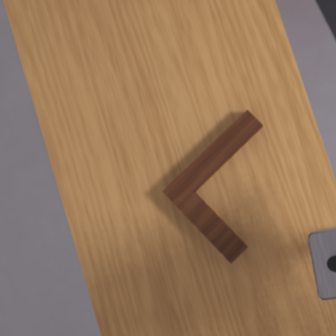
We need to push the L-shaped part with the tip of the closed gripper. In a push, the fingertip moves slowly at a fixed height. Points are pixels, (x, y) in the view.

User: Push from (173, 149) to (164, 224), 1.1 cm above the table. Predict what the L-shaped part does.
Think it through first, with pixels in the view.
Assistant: In the view, it goes mostly down.
The center of mass is at (213, 185).
The push's line passes left of the center of mass.
Pushing down, left of the center of mass, turns it counterclockwise.
Answer: It slides, and turns counterclockwise by about 15° (seen from above).
